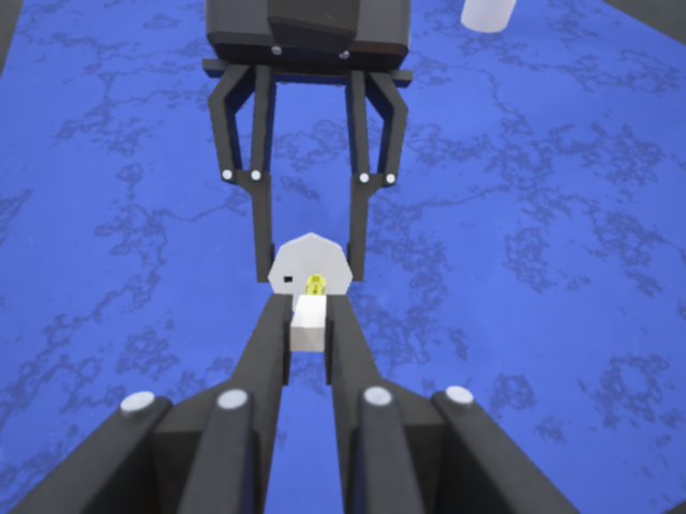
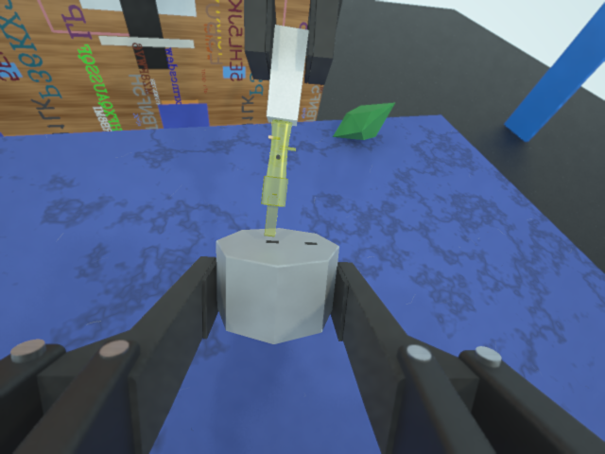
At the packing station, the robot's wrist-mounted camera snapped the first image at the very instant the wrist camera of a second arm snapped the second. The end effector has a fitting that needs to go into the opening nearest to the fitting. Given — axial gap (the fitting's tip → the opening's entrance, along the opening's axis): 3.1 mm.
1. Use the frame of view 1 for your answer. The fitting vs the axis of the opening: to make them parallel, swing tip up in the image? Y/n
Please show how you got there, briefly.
Tip at (317, 275)
50 mm back along its center line: (311, 313)
If it were straight, that would be at (319, 299)
The difference has a component of 14.7 px down in the image
At about 2.48 px/mm, that's 14.7 / 2.48 = 5.9 mm
Its rear end leans asin(5.9 / 50) = 7° that way, so its tip points up in the image
Final answer: No
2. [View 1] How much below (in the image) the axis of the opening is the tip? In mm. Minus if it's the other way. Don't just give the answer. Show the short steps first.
Tip at (317, 275), opening at (315, 279)
Gap along the axis ≈ 3.1 mm
Pushed straight in, it lands at (317, 274)
Its miss has a component of 4.6 px up in the image
Scale that way ≈ 1.77 px/mm
Offset = 4.6 / 1.77 = 2.6 mm
Final answer: -2.6
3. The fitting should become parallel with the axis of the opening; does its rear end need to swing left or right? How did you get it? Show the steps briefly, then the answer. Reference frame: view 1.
Tip at (317, 275)
50 mm back along its center line: (311, 313)
If it were straight, that would be at (319, 299)
The difference has a component of 8.2 px left
At about 2.57 px/mm, that's 8.2 / 2.57 = 3.2 mm
Its rear end leans asin(3.2 / 50) = 4° that way, so its tip points right
Final answer: Right
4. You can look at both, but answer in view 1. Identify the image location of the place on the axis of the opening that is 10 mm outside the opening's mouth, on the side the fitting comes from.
(315, 282)
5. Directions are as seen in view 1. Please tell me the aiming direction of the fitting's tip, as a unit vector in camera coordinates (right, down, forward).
[-0.03, -0.24, 0.97]
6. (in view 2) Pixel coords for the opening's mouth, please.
(272, 241)
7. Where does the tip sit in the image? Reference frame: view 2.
(269, 235)
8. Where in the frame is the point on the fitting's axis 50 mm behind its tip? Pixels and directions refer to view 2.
(285, 96)
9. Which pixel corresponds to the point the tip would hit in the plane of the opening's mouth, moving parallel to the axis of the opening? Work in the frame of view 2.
(269, 243)
